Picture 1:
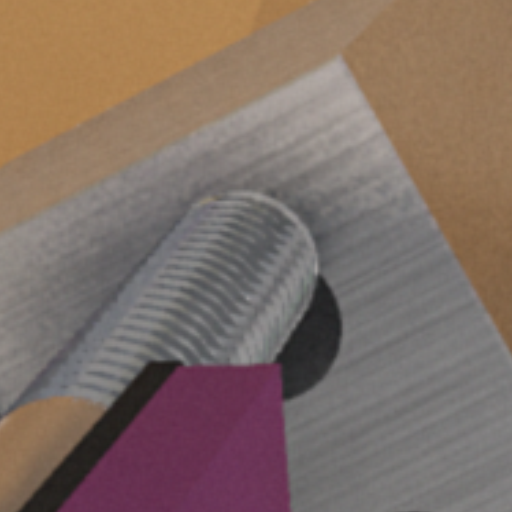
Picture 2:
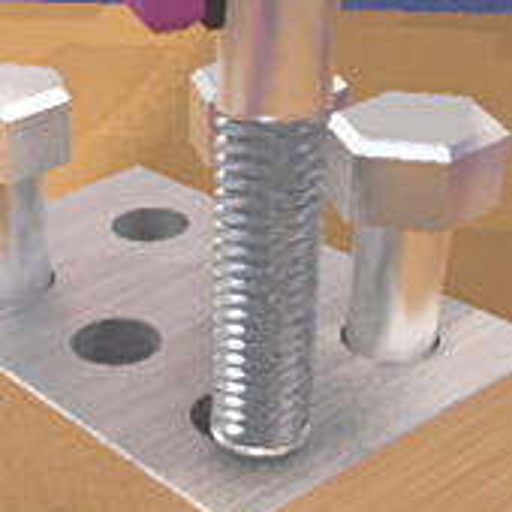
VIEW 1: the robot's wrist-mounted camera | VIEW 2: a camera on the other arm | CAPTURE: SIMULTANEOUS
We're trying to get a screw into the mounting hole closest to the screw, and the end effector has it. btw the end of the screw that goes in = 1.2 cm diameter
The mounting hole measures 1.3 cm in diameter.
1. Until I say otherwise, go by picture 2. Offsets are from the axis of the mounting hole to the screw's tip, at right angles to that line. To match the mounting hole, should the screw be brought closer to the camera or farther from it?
Farther
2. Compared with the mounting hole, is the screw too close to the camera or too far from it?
Too close
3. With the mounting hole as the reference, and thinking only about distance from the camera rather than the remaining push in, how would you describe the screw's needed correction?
Further from the camera
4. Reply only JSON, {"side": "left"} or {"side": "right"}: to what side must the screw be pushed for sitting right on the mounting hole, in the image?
{"side": "left"}
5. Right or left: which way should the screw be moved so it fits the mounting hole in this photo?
left
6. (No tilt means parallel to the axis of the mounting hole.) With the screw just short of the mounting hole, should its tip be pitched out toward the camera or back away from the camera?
Back away from the camera
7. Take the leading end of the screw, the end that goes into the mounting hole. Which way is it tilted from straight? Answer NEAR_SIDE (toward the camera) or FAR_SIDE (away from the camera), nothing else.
NEAR_SIDE
